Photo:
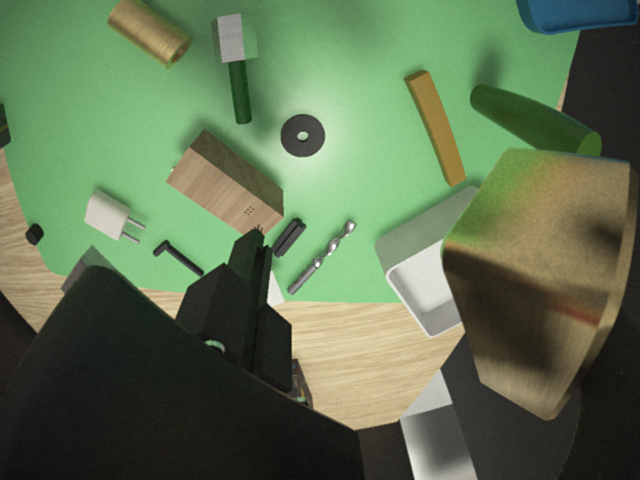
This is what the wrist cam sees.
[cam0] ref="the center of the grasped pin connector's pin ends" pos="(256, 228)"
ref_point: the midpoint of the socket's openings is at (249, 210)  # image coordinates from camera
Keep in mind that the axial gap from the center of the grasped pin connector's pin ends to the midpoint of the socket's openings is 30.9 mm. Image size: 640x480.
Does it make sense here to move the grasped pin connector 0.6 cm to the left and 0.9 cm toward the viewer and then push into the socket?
No. That move goes the wrong way. Swing the grasped pin connector's rear end 4° to the right and 6° away from the viewer, pivoting on its tip. Turn it 11° anticlockwise, as seen from its rear end. Move the grasped pin connector 0.6 cm to the left and 0.9 cm away from the viewer. Then guide it straight in.
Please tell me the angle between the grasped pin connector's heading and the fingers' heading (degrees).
0
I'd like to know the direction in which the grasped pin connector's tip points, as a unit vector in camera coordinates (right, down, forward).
[-0.07, -0.53, 0.84]
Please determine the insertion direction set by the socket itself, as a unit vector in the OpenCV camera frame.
[-0.12, -0.63, 0.77]
